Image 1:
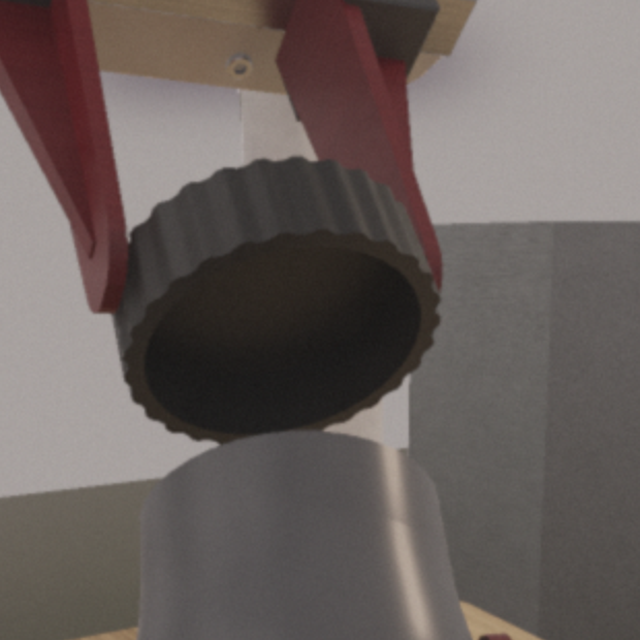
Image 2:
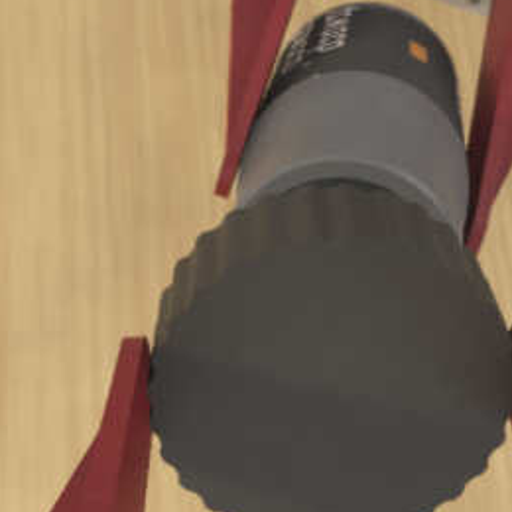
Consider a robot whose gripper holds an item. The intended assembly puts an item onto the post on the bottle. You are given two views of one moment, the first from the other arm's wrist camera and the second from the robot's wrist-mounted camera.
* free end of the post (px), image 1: [288, 515]
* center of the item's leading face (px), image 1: [284, 349]
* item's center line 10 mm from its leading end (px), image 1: [268, 293]
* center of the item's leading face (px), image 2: [326, 337]
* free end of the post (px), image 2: [341, 268]
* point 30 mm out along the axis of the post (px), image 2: [325, 390]
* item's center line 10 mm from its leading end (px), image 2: [332, 385]
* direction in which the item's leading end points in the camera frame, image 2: [-0.07, -0.41, 0.91]
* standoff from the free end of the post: 23.5 mm
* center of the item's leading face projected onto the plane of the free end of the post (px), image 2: [339, 248]
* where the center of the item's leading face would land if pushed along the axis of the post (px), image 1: [300, 501]

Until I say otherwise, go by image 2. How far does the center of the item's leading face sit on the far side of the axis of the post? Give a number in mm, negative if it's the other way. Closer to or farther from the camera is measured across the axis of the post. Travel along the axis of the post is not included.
-3.2

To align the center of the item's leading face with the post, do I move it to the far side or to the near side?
far side

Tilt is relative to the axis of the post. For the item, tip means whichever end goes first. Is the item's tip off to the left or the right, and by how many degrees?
The left, 9°

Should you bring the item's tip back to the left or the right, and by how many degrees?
The right, 9°

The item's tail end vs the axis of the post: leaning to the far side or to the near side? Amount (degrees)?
0 deg

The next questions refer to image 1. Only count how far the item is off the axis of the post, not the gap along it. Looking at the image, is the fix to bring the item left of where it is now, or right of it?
The fix is to bring it left.

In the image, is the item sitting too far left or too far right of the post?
Right
